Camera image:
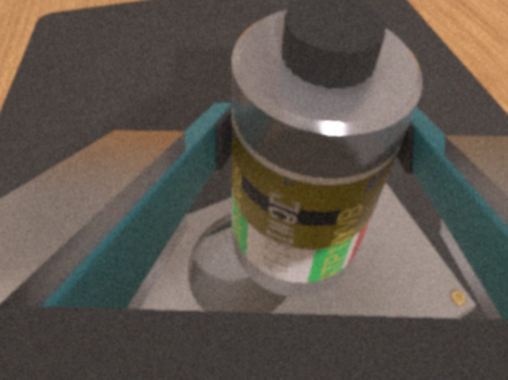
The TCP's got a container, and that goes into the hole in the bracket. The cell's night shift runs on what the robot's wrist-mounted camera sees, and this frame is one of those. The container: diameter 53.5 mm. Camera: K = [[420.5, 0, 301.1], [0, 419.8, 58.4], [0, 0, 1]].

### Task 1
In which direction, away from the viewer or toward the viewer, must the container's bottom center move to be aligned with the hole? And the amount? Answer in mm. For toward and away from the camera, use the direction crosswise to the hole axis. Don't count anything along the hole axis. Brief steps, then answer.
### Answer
Bottom at (295, 231), hole at (244, 260)
Gap along the axis ≈ 37.4 mm
Pushed straight in, it lands at (297, 271)
Its miss has a component of 20.5 px toward the viewer
Scale that way ≈ 2.05 px/mm
Offset = 20.5 / 2.05 = 10.0 mm
So: away, 10.0 mm

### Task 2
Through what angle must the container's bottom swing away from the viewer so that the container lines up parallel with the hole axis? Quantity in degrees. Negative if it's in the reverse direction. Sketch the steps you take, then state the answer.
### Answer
If it were straight, the container would be seen about 29° from end-on
It's seen about 28° from end-on
Its upper end leans 29 - 28 = 1° toward the viewer, so its bottom points away from the viewer
So: -1

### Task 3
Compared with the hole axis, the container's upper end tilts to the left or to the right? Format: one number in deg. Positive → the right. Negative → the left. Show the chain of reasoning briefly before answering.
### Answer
Bottom at (295, 231)
50 mm back along its center line: (309, 159)
If it were straight, that would be at (292, 158)
The difference has a component of 16.0 px to the right
At about 2.83 px/mm, that's 16.0 / 2.83 = 5.7 mm
Its upper end leans asin(5.7 / 50) = 7° that way, so its bottom points to the left
So: 7

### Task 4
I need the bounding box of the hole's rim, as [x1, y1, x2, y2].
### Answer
[187, 210, 299, 322]

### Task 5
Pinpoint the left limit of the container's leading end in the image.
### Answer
(236, 238)

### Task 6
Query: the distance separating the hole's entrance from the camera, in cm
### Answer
23.2 cm

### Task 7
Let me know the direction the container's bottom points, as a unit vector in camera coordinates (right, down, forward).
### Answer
[-0.11, 0.77, 0.63]
